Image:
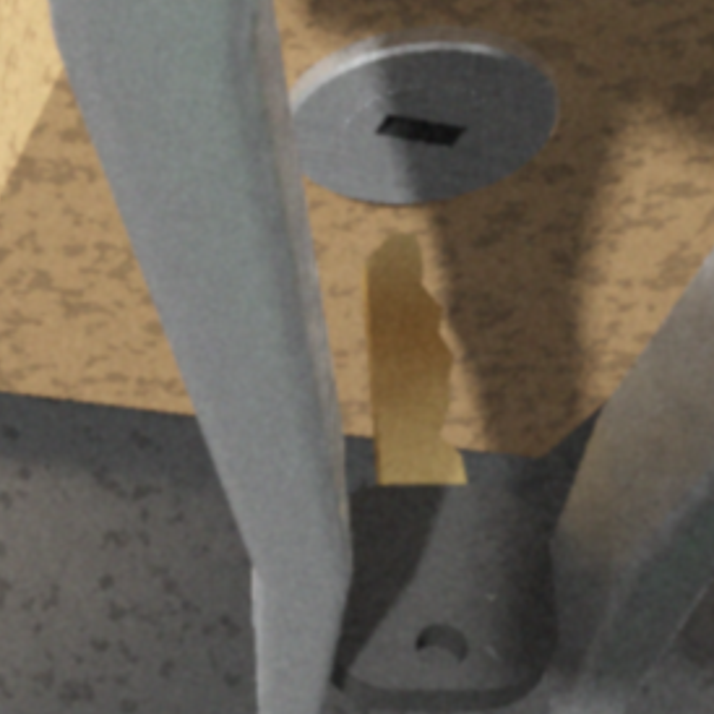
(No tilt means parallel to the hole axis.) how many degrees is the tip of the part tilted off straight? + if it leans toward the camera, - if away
-7°
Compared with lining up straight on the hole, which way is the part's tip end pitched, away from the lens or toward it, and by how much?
Away from the lens, 7°
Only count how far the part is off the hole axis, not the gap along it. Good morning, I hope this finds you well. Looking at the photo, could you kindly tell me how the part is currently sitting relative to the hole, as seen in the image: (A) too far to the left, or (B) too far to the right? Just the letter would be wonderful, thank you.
A
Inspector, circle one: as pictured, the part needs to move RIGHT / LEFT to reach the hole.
Right
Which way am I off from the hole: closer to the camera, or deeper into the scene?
Deeper into the scene.
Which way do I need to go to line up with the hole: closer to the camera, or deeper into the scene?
Closer to the camera.
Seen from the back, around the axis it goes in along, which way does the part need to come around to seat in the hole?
Clockwise
